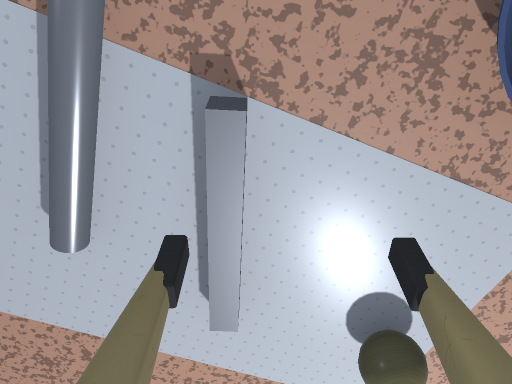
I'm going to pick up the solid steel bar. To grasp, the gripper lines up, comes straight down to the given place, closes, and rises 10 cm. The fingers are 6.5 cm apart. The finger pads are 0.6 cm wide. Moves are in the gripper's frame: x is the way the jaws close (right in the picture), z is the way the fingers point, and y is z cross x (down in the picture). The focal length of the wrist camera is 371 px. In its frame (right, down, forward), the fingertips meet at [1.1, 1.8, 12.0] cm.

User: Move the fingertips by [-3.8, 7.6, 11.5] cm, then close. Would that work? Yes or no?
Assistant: Yes
